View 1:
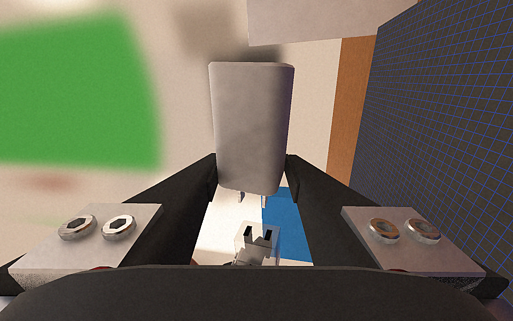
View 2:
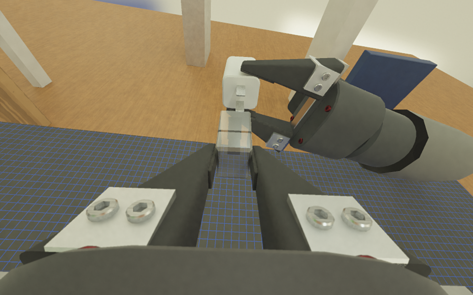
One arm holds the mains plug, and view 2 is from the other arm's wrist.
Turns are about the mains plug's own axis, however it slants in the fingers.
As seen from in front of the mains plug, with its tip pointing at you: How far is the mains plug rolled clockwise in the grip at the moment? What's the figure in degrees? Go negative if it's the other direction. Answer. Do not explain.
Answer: -17
